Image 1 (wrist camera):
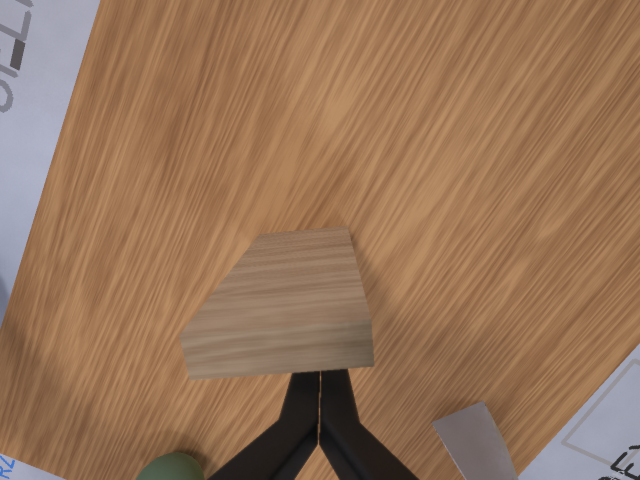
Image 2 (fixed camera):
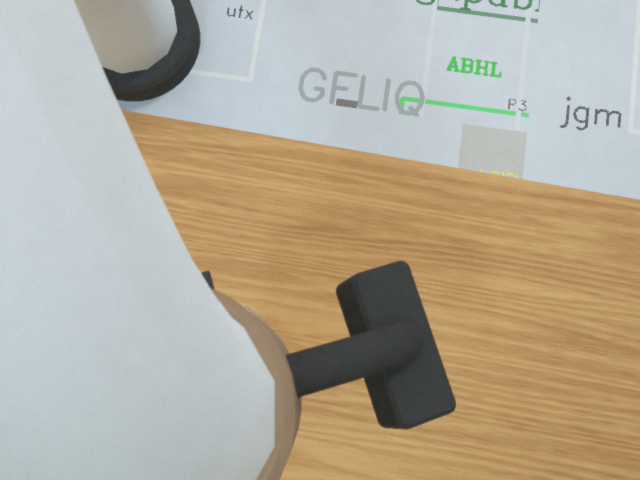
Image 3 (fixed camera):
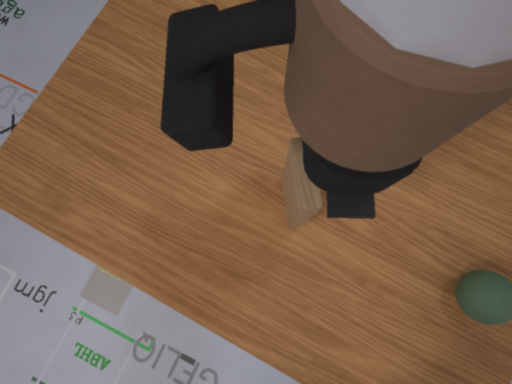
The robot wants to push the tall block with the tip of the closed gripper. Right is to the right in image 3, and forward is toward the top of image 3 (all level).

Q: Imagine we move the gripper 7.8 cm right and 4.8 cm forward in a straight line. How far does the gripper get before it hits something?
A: All the way
